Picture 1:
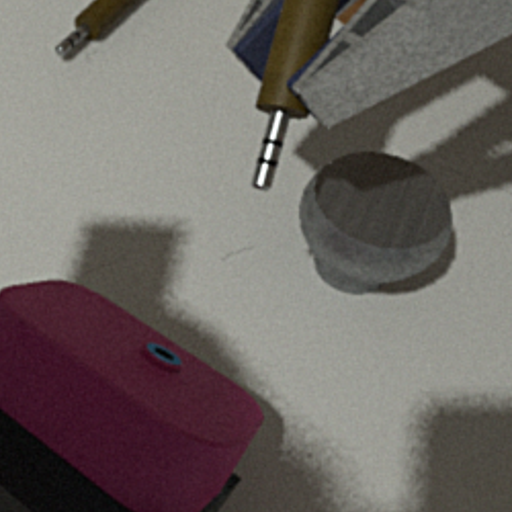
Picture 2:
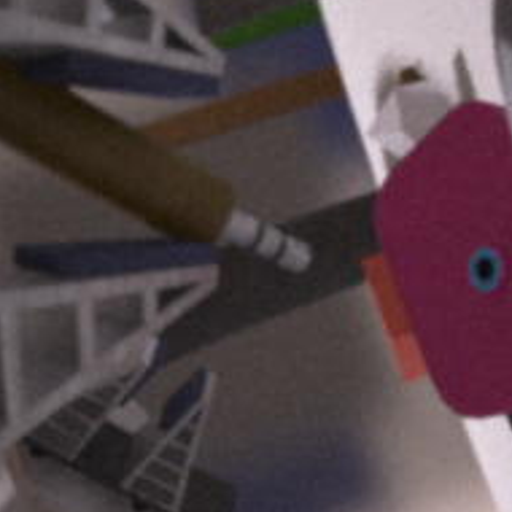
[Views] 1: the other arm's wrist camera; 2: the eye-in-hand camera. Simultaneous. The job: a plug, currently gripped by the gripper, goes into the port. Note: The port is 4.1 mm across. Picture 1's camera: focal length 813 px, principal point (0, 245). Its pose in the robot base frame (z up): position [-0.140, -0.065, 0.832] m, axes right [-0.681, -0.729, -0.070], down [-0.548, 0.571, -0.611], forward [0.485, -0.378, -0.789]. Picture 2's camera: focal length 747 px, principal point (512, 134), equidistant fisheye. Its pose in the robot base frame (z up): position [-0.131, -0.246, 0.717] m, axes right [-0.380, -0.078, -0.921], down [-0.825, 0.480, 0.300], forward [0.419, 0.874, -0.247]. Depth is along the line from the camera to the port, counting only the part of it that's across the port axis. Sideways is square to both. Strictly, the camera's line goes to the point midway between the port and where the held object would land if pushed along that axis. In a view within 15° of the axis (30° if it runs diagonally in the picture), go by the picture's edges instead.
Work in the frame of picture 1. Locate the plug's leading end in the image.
(260, 189)
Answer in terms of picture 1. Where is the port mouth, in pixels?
(164, 353)
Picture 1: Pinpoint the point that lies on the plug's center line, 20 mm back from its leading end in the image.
(290, 78)
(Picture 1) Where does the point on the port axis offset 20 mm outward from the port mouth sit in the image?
(215, 261)
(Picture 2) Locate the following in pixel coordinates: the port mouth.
(484, 269)
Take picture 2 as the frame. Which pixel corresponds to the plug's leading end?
(304, 260)
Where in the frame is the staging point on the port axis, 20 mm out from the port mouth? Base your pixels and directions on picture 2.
(389, 265)
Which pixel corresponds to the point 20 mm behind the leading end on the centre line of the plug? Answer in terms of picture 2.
(171, 194)
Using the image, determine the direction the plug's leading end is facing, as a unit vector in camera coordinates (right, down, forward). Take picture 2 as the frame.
[0.61, 0.46, 0.64]
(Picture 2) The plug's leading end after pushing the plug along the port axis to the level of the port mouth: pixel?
(488, 269)
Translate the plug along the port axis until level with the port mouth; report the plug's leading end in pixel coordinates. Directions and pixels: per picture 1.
(167, 354)
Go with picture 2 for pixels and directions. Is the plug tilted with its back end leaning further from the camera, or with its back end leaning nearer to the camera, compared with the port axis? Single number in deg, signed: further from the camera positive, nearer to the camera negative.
1
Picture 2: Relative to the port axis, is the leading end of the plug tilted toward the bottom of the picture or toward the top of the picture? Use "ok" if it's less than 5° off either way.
Down
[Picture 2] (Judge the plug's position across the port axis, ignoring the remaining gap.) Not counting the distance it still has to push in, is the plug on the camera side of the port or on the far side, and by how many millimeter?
On the camera side, 1 mm.
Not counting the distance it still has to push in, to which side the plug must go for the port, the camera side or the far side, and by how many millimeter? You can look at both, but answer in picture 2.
To the far side, 1 mm.
